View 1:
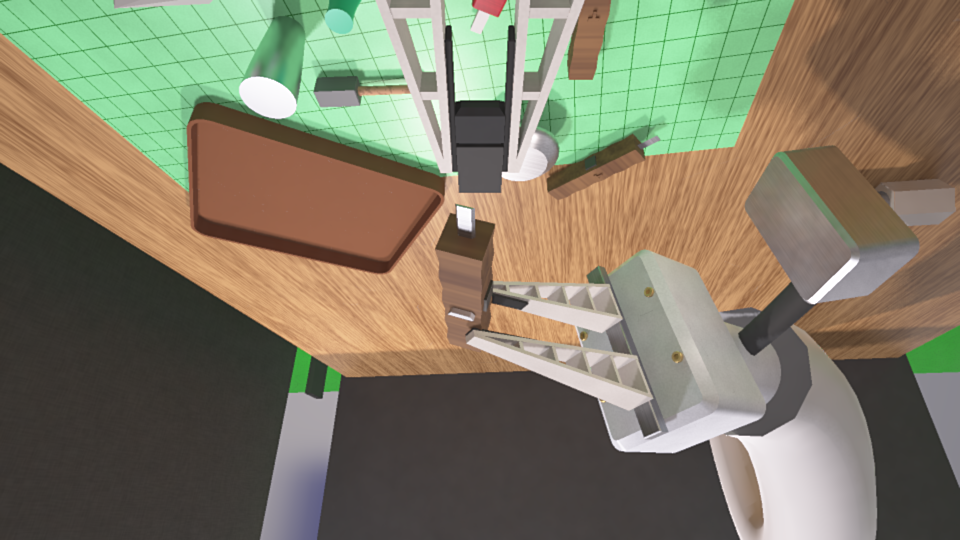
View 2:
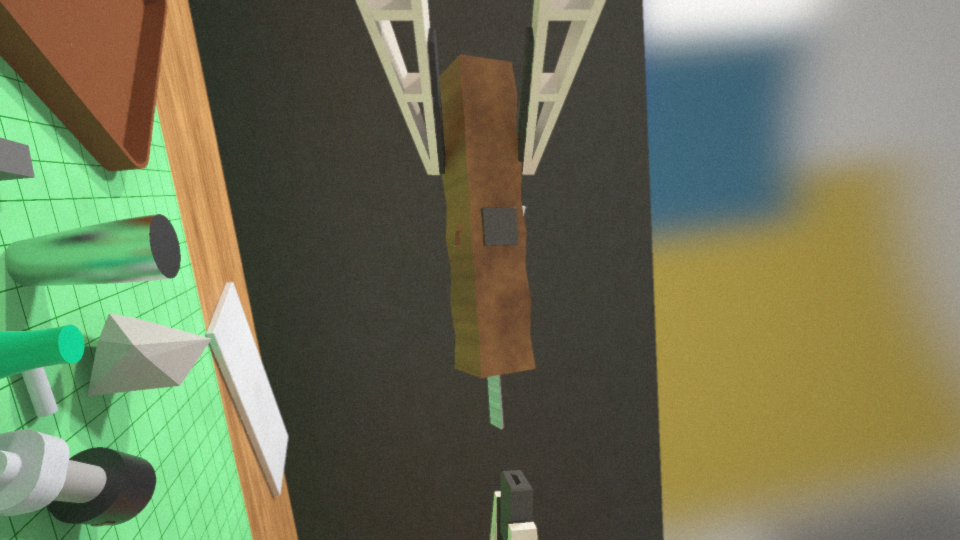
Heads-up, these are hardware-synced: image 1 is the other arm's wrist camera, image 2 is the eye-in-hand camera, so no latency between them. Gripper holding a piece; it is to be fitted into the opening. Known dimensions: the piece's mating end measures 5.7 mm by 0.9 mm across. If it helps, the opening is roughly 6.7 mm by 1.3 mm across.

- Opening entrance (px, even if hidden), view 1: [479, 186]
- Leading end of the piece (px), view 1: [464, 206]
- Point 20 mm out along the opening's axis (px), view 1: [479, 237]
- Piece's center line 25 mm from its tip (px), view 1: [466, 257]
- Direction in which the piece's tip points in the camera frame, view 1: [0.00, -0.52, -0.85]
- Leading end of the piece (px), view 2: [497, 426]
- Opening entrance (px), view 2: [516, 479]
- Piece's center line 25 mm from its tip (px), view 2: [490, 319]
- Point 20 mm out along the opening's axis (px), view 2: [515, 390]
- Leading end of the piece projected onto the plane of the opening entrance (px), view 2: [497, 472]
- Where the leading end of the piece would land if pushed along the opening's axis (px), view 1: [463, 177]
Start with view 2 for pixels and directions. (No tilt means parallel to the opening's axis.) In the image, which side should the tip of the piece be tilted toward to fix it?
Left
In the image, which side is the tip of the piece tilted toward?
Right
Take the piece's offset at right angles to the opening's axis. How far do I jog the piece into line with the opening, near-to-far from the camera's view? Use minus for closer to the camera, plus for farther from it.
-3.4 mm
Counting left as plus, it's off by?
4.2 mm
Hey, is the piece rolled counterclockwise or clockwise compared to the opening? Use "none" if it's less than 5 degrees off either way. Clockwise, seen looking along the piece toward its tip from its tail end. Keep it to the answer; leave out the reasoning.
Counterclockwise
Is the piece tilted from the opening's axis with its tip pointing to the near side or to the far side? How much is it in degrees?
1 degree to the far side
